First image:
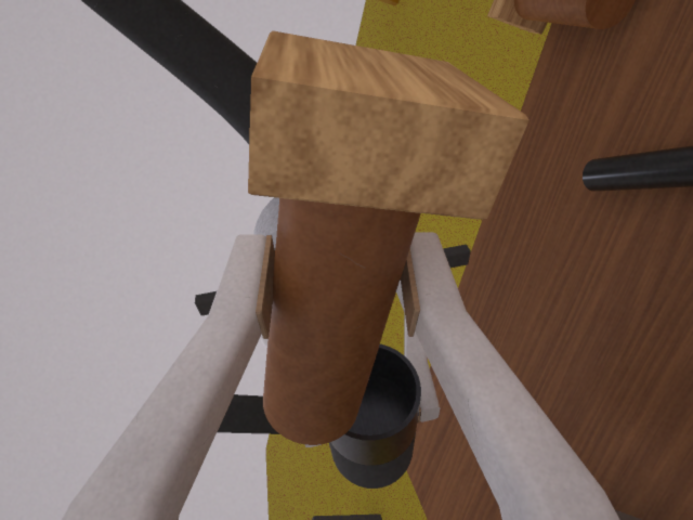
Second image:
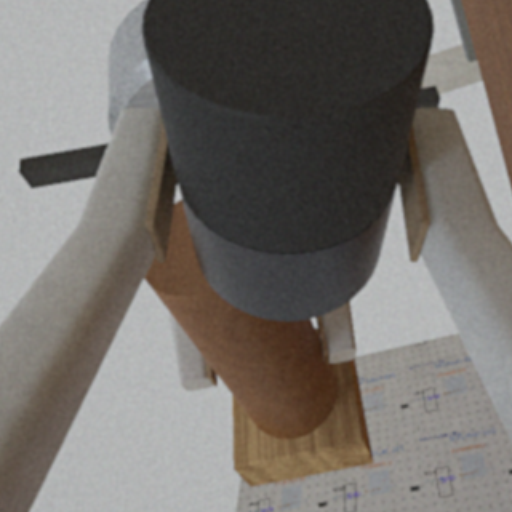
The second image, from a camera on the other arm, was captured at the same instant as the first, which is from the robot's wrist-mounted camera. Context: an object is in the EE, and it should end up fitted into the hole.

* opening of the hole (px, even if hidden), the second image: (287, 232)
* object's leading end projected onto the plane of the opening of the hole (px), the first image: (317, 419)
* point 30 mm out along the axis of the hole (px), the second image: (287, 307)
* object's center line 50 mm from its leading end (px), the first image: (341, 247)
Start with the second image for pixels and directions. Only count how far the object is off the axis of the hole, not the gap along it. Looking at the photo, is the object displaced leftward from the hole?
Yes
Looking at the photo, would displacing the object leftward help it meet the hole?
No
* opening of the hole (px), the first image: (368, 387)
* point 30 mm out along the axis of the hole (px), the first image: (365, 331)
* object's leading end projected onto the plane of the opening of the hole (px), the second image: (192, 200)
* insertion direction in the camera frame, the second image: [0.00, -0.62, -0.78]
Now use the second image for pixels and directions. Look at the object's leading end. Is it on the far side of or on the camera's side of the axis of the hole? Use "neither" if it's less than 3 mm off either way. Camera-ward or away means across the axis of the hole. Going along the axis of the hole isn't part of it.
far side
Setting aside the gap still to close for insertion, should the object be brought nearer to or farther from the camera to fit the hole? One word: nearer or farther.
nearer
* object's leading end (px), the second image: (200, 238)
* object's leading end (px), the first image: (311, 399)
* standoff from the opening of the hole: 12.9 mm
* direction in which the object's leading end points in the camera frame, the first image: [-0.17, 0.80, 0.57]
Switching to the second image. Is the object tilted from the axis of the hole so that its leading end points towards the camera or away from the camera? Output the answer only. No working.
away
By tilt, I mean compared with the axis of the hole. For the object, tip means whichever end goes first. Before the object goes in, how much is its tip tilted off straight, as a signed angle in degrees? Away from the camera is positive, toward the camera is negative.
+10°
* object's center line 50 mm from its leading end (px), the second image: (272, 358)
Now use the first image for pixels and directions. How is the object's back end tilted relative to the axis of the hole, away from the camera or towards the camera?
away
